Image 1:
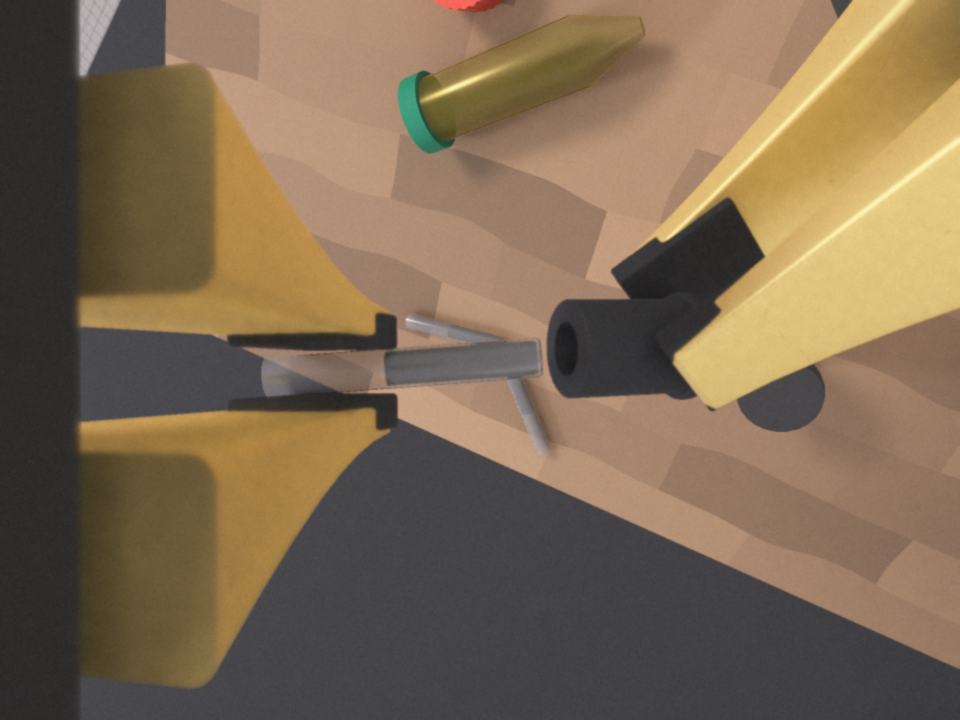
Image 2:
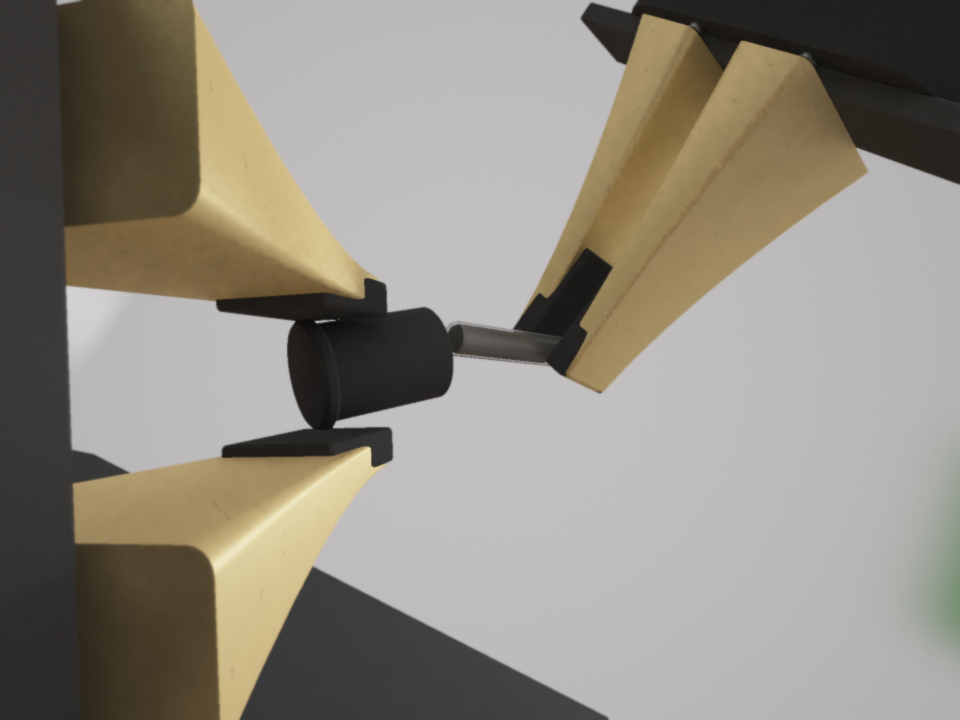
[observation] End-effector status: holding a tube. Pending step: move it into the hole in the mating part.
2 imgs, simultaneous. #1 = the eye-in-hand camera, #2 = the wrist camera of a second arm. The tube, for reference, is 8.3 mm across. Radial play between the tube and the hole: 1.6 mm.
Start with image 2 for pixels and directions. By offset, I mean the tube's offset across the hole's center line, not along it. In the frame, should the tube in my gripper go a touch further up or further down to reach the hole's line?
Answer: down

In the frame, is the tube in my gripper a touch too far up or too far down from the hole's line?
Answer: up

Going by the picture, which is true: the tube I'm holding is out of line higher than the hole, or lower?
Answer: higher

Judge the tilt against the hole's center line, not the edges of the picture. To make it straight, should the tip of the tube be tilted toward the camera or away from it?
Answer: The tip should be tilted 13° away from the camera.

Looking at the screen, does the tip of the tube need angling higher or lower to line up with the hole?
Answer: Lower
